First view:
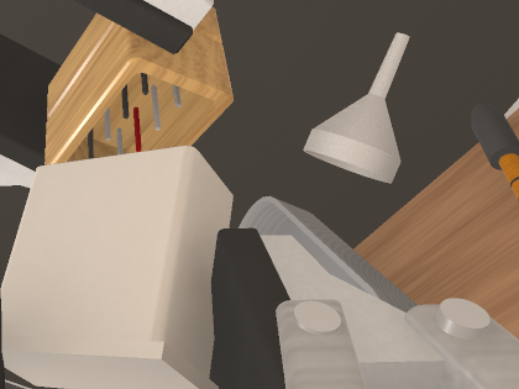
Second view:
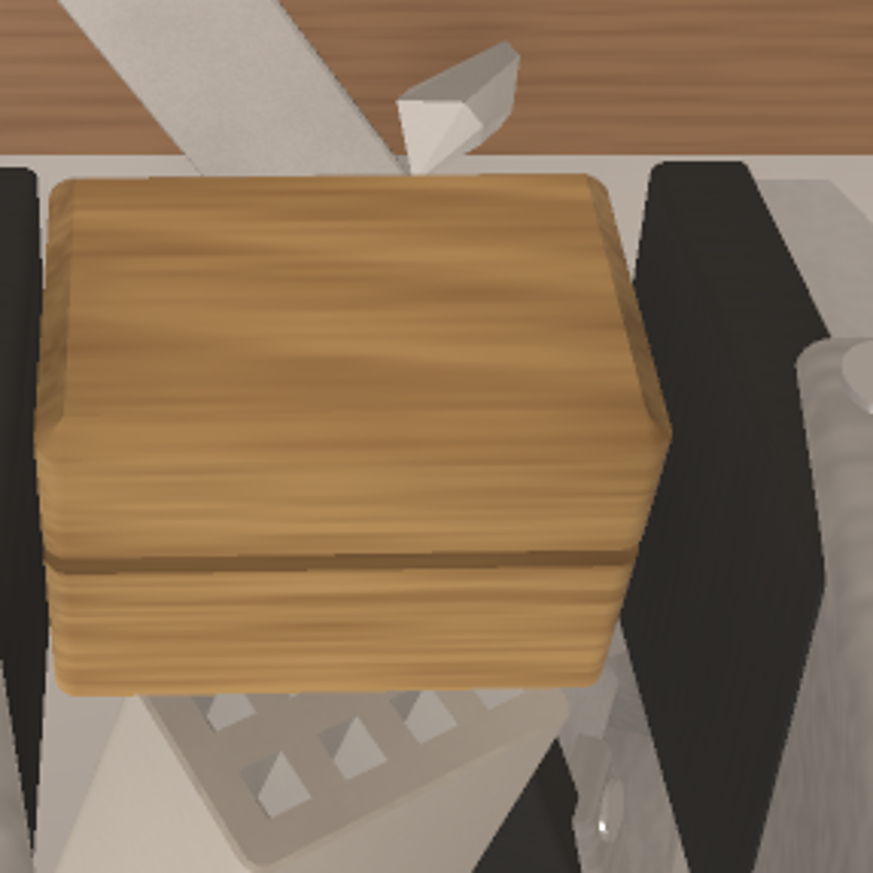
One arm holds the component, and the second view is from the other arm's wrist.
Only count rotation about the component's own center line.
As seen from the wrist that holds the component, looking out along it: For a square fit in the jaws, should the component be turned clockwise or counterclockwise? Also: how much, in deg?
35 degrees clockwise
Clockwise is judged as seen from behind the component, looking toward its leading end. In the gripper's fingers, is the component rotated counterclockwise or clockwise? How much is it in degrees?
35 degrees counterclockwise
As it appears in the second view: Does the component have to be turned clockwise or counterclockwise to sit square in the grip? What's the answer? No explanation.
counterclockwise
